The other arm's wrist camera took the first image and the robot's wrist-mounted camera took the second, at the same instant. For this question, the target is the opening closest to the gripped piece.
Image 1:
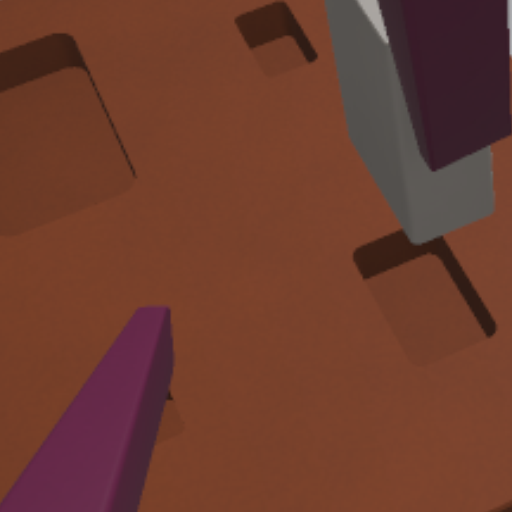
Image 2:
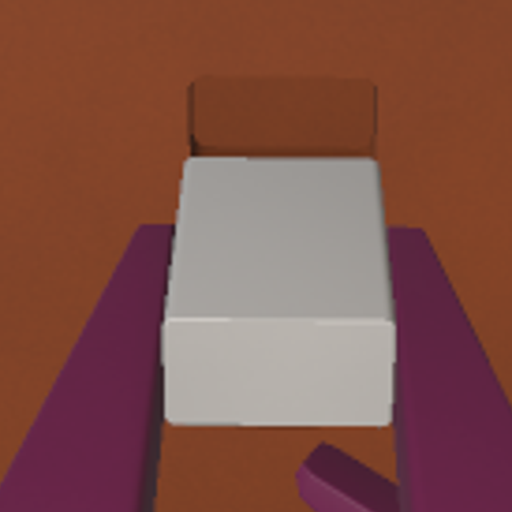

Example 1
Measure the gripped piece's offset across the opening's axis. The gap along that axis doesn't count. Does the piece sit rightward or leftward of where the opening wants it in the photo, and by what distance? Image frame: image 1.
Rightward, 1.4 mm

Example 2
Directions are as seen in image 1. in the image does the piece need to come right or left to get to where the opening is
left

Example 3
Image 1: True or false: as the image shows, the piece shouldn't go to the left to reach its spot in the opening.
False
